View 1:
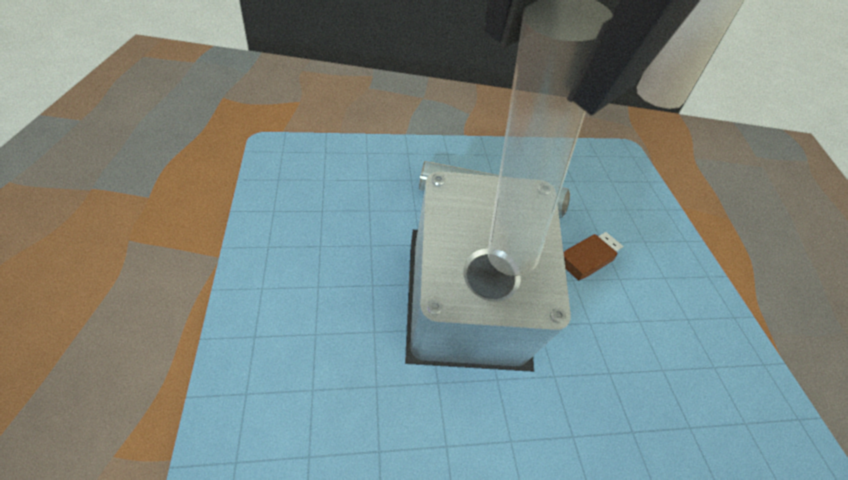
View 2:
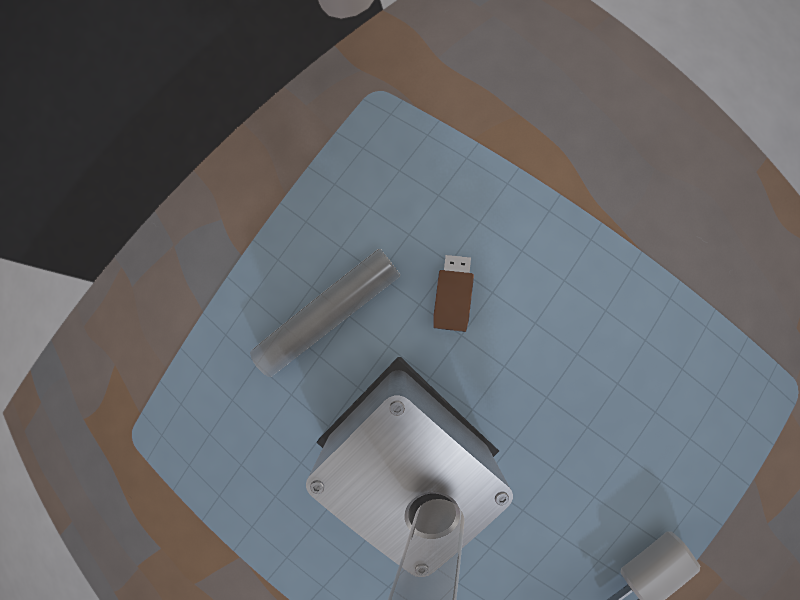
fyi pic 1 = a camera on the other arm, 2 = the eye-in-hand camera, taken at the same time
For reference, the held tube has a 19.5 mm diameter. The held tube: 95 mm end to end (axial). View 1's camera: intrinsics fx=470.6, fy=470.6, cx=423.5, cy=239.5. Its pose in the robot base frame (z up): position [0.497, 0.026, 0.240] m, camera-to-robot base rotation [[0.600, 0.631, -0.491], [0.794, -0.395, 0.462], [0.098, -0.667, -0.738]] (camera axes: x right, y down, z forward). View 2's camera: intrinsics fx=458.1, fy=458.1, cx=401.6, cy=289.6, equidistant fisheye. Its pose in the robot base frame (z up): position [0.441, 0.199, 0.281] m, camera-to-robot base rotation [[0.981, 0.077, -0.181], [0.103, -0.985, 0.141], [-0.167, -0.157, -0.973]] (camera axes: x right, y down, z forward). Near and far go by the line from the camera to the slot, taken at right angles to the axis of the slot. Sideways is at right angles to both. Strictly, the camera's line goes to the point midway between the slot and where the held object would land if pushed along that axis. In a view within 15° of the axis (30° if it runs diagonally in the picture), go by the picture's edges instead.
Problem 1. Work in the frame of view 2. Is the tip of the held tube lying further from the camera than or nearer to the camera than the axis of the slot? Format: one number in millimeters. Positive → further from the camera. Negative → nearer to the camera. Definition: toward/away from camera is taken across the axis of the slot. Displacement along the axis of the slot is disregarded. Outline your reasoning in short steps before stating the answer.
View 2: tip at (439, 519), slot at (432, 516)
View 1: tip at (512, 255), slot at (492, 274)
Let g be the gap along the axis, d the offset away from view 2's camera, and s the offset to the right in view 2
s ≈ 2.7 mm
In view 2 it looks 1.8 mm out along the axis: 0.48 g + 0.88 d - 0.01 s = 1.8
In view 1 it looks 10.2 mm out along the axis: 0.47 g - 0.86 d - 0.18 s = 10.2
Solving: g = 13.3 mm, d = -5.2 mm
Answer: -5.2

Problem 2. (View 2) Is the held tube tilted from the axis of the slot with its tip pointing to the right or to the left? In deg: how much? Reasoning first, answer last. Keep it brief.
Tip at (439, 519)
50 mm back along its center line: (423, 595)
If it were straight, that would be at (452, 595)
The difference has a component of 28.3 px to the left
At about 3.39 px/mm, that's 28.3 / 3.39 = 8.3 mm
Its tail end leans asin(8.3 / 50) = 10° that way, so its tip points to the right
Answer: right, 10 degrees

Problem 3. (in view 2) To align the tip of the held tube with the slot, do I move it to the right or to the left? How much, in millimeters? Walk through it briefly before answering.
Tip at (439, 519), slot at (432, 516)
Gap along the axis ≈ 13.2 mm
Pushed straight in, it lands at (437, 504)
Its miss has a component of 6.5 px to the right
Scale that way ≈ 2.38 px/mm
Offset = 6.5 / 2.38 = 2.7 mm
Answer: left, 2.7 mm
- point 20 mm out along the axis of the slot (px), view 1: (503, 251)
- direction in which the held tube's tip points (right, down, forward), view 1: [0.02, 0.58, 0.81]
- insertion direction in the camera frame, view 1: [-0.09, 0.48, 0.87]
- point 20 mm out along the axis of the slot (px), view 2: (435, 539)
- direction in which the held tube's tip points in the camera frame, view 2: [0.17, -0.01, 0.99]
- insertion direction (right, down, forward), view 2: [0.00, 0.00, 1.00]
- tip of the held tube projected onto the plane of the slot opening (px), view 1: (504, 270)

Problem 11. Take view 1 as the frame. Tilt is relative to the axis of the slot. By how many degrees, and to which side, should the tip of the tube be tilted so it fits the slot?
9° to the left

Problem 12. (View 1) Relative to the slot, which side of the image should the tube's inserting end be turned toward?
Left

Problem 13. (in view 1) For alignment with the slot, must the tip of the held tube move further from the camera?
no

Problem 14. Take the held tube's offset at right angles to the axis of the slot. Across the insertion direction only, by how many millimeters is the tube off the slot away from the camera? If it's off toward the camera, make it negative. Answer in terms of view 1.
+4.6 mm

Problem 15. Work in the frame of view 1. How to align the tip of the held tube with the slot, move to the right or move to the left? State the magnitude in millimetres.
left, 3.6 mm

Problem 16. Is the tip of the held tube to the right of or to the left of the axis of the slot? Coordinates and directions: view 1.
right
